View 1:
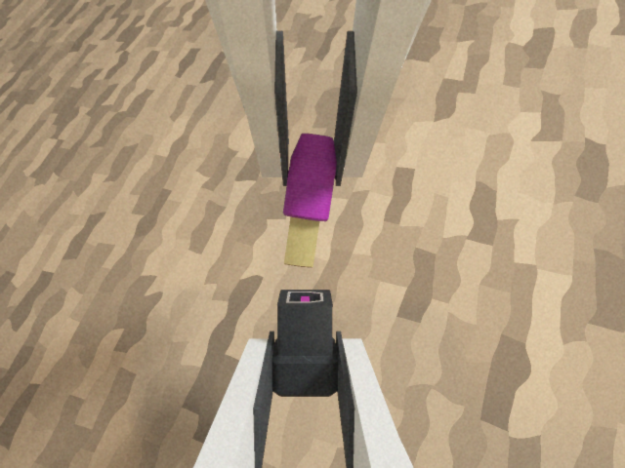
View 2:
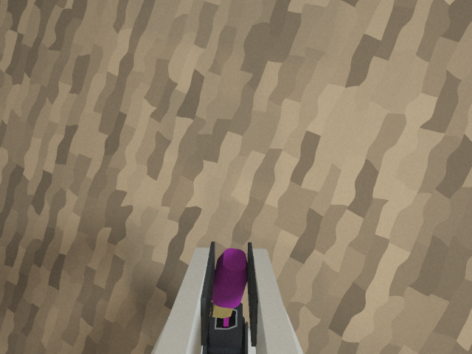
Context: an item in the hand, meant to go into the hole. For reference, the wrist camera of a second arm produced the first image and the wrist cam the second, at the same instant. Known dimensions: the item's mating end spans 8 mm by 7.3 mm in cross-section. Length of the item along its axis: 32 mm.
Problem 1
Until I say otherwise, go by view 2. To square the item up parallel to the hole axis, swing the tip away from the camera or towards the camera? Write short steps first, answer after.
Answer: If it were straight, the item would be seen about 27° from end-on
It's seen about 31° from end-on
Its back end leans 31 - 27 = 4° away from the camera, so its tip points towards the camera
Answer: Away
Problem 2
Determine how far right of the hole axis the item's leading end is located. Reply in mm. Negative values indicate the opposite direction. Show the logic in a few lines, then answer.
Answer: Tip at x=222, y=309, hole at x=226, y=317
Gap along the axis ≈ 8.9 mm
Pushed straight in, it lands at x=222, y=319
Its miss has a component of 3.9 px left
Scale that way ≈ 2.36 px/mm
Offset = 3.9 / 2.36 = 1.7 mm
Answer: -1.7
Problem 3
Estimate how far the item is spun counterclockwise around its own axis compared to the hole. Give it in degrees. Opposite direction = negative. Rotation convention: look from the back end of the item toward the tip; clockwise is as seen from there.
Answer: -1
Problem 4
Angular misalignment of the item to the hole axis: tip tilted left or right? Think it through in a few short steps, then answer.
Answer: Tip at x=222, y=309
30 mm back along its center line: x=233, y=263
If it were straight, that would be at x=221, y=267
The difference has a component of 12.8 px right
At about 2.87 px/mm, that's 12.8 / 2.87 = 4.5 mm
Its back end leans asin(4.5 / 30) = 9° that way, so its tip points left
Answer: Left
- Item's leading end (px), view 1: x=298, y=264
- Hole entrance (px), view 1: x=305, y=297
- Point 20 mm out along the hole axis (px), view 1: x=305, y=220
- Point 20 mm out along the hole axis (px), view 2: x=226, y=293
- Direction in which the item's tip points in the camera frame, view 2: [-0.16, 0.77, 0.62]
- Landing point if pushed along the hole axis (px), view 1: x=298, y=297
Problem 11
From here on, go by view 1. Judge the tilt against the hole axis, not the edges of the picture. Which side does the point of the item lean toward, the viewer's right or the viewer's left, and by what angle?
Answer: The viewer's left, 8°
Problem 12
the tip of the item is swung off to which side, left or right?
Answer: left
